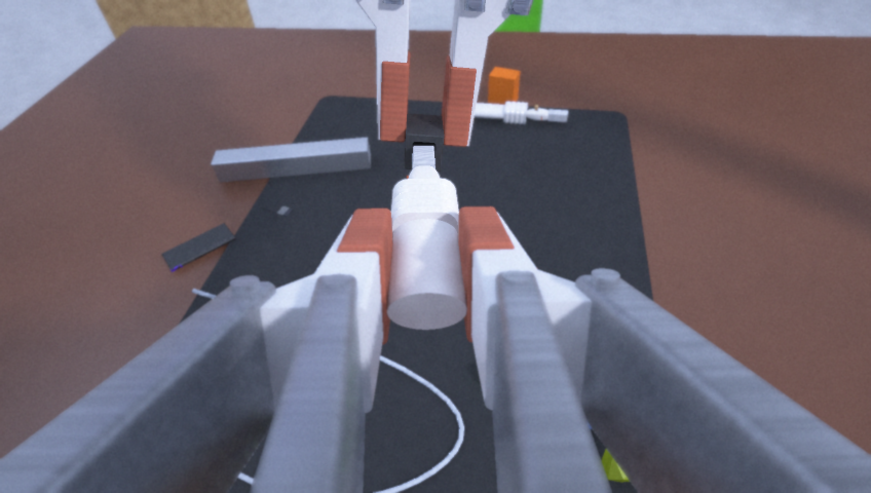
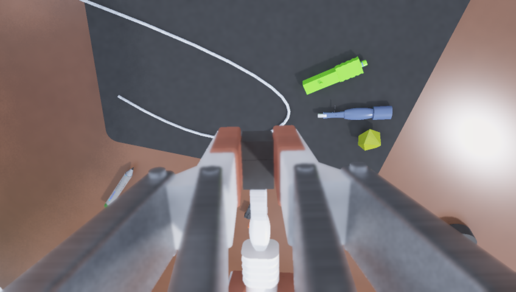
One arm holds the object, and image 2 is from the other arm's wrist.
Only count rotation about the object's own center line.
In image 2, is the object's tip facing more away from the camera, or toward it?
toward
